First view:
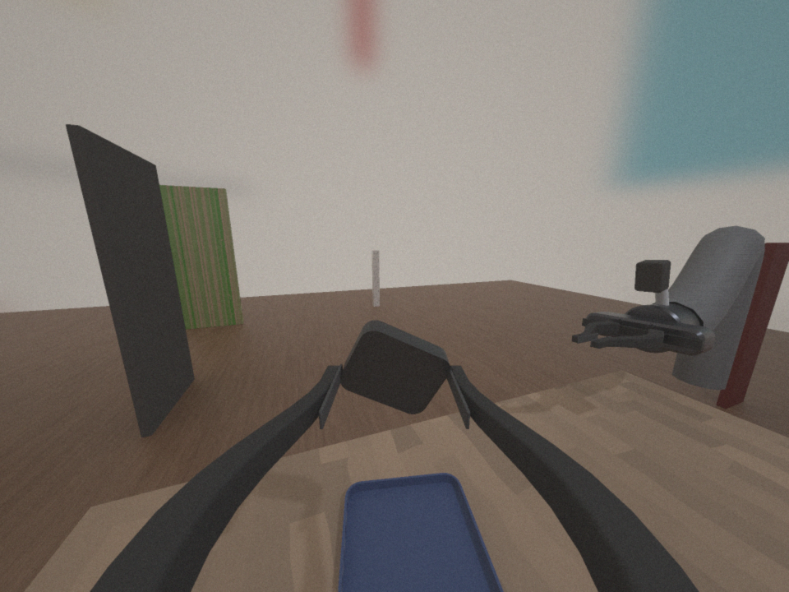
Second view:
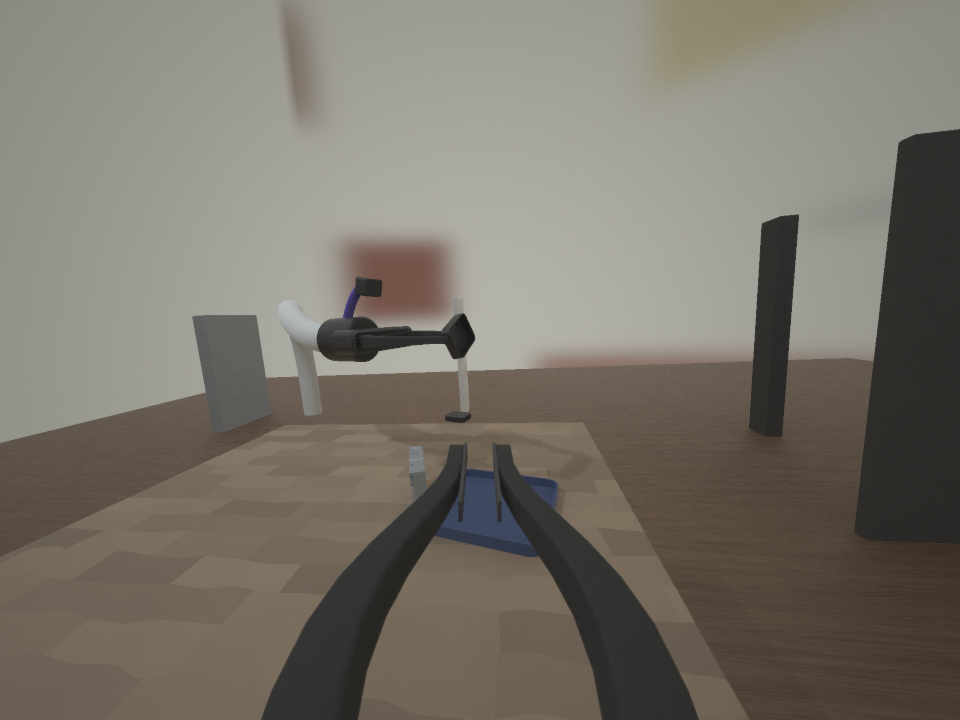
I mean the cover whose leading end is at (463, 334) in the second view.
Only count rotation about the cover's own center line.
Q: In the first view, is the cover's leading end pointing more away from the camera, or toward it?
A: Away
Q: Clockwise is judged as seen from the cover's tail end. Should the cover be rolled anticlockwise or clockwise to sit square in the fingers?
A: Anticlockwise
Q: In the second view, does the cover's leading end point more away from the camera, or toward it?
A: Toward
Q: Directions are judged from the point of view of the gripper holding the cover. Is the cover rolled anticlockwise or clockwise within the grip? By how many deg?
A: Clockwise, 26°
